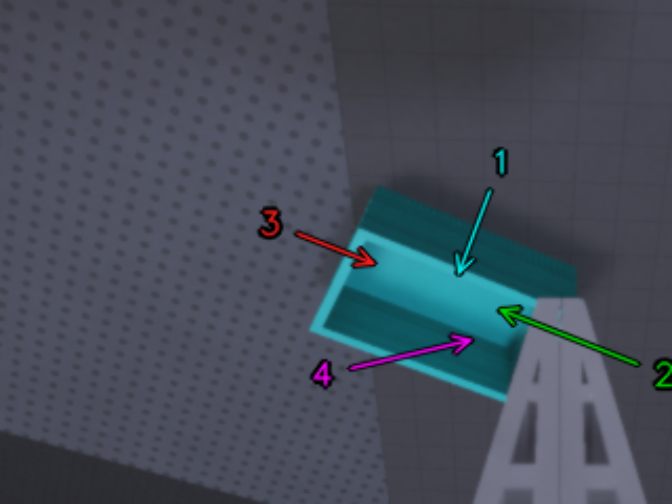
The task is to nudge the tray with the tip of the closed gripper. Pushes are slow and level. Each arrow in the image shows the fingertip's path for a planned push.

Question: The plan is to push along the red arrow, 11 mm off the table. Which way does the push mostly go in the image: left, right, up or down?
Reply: right

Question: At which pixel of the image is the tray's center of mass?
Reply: (448, 291)

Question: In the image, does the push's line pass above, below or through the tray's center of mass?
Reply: Through it

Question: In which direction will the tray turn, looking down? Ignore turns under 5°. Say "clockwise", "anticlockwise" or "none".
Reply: none
